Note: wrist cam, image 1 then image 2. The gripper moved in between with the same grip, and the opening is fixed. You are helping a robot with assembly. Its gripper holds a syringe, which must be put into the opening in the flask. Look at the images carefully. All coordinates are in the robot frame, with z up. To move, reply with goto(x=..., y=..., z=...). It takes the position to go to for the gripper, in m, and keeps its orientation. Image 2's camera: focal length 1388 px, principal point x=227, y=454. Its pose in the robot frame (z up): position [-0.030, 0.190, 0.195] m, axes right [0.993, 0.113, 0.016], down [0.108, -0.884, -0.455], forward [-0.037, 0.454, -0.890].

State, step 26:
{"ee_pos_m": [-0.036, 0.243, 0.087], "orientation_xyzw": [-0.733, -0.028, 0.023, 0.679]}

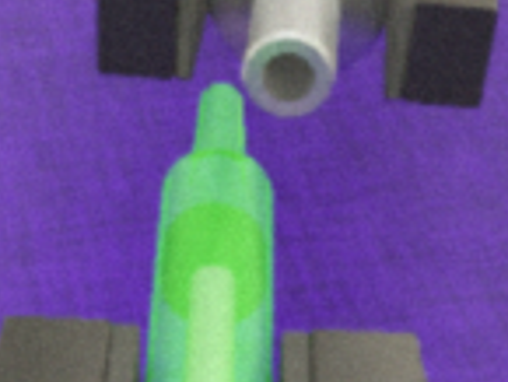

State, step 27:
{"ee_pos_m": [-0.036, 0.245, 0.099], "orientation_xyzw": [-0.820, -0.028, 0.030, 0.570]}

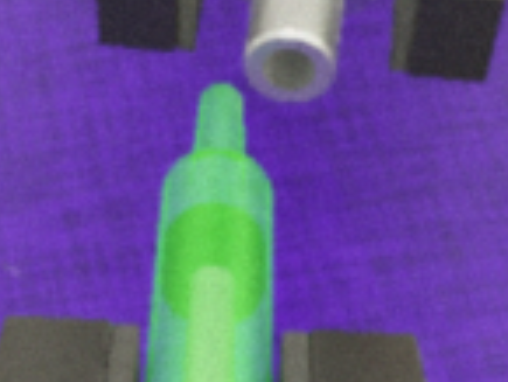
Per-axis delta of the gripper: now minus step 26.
[0.000, 0.002, 0.012]
